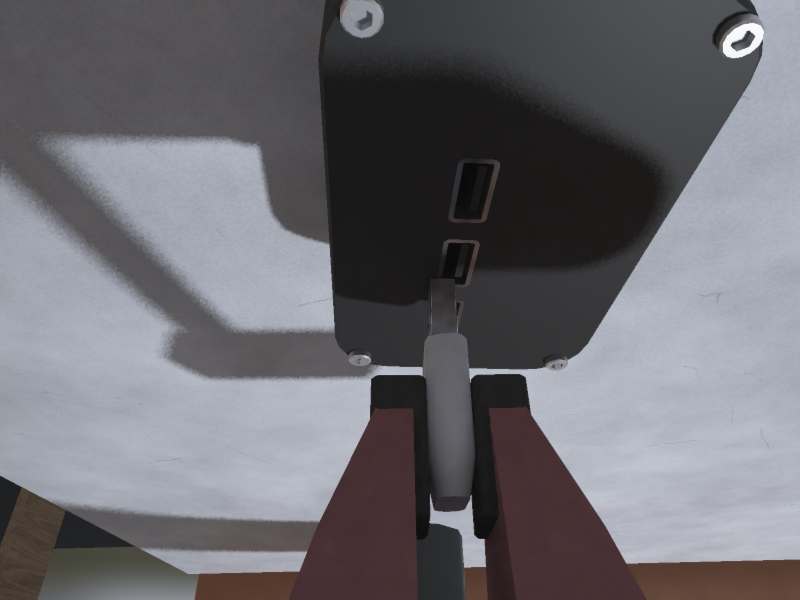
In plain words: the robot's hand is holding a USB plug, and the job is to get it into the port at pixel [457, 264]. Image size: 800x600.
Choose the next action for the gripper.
Tilt the USB plug's tail end 6 deg towards the camera, pivoting on its leading end. Turn it 4 deg clockwise, as seen from its tail end. Shift the USB plug 3.4 mm right and 5.7 mm towards the camera. Then slide it straight in.
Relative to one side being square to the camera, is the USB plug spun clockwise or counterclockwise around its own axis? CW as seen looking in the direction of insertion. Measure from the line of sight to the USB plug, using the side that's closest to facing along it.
clockwise
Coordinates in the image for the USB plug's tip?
[440, 294]
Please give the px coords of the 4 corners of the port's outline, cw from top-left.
[448, 242], [475, 243], [465, 284], [440, 283]
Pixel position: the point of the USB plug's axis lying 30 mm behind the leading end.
[448, 454]
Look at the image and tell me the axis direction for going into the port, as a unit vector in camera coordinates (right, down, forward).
[-0.01, -0.81, 0.58]
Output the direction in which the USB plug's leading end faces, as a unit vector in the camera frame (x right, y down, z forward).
[-0.02, -0.87, 0.49]
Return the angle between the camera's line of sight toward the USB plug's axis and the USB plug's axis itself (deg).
61 deg
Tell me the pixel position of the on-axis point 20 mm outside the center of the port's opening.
[464, 361]
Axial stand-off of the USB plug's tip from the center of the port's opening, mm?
2.4 mm
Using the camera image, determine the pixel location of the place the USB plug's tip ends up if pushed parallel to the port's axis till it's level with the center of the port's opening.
[440, 284]
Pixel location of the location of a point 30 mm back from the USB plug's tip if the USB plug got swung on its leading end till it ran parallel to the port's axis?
[448, 448]
